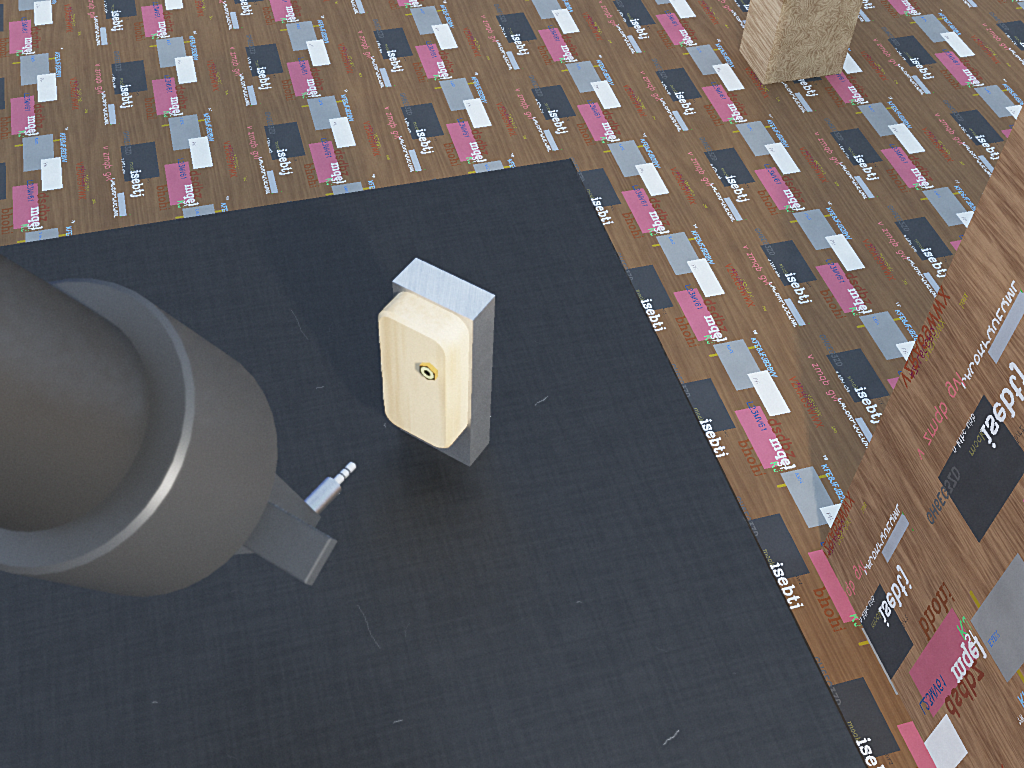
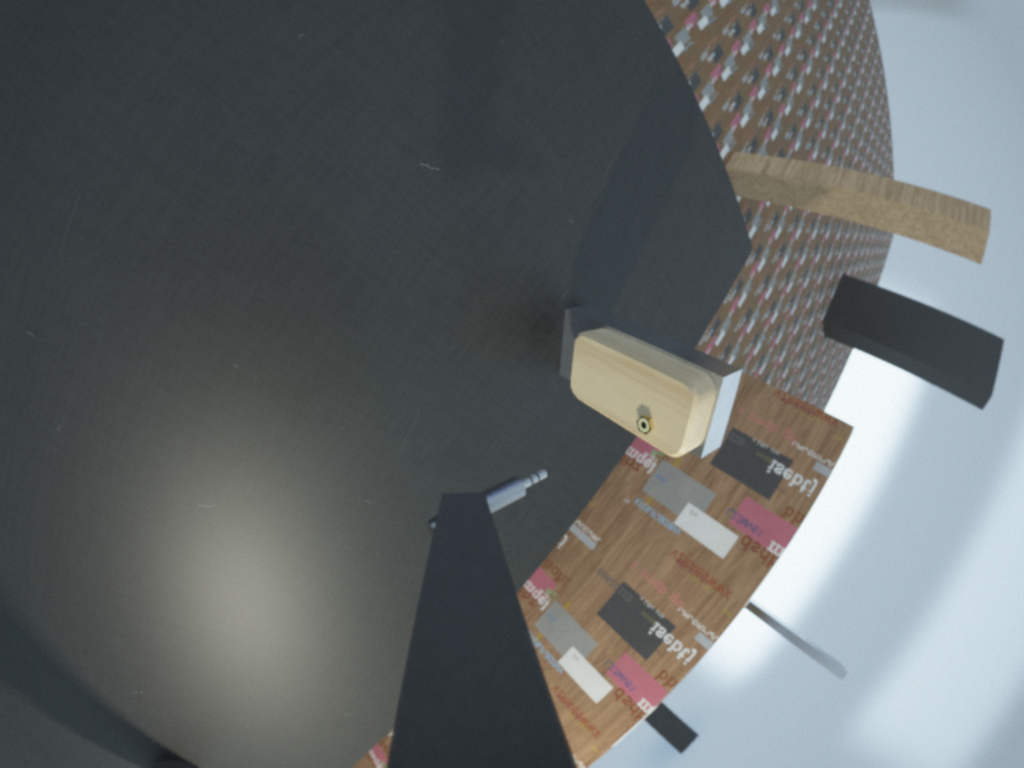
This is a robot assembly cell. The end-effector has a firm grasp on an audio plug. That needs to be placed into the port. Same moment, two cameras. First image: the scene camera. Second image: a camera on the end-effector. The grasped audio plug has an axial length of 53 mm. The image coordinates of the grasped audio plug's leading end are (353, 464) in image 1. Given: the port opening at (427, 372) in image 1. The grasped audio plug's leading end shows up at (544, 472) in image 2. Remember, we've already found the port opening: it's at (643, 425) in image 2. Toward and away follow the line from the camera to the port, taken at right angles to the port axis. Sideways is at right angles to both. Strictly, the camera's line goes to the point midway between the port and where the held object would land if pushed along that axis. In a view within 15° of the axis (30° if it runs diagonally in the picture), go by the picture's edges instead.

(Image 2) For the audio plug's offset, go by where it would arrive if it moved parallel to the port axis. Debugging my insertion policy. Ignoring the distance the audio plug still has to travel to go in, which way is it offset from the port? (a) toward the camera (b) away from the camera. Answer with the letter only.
b
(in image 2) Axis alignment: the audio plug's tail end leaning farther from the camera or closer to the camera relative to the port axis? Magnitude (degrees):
Closer, 4°
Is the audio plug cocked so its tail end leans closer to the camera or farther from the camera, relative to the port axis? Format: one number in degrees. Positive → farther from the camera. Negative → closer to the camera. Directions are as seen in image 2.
-4
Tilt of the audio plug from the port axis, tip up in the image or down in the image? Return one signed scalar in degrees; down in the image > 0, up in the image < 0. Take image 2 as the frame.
-4
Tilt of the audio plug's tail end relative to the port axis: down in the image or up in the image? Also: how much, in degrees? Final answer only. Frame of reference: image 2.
Down, 4°
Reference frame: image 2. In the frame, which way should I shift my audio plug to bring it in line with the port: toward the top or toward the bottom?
top
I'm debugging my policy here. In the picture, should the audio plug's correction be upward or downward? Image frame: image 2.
Upward
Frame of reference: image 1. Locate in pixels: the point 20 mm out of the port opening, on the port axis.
(401, 401)
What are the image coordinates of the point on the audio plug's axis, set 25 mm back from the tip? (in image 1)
(316, 502)
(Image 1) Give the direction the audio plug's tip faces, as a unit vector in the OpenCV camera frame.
[0.51, -0.57, 0.64]
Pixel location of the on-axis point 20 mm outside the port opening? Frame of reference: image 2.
(615, 437)
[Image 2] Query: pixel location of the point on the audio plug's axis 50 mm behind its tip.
(438, 525)
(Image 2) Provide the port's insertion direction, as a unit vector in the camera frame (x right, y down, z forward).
[0.83, -0.22, 0.51]
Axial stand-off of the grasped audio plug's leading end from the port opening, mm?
60 mm
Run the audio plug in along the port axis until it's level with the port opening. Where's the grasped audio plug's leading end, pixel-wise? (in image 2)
(642, 430)
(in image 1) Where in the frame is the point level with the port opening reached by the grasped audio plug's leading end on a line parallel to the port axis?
(432, 375)
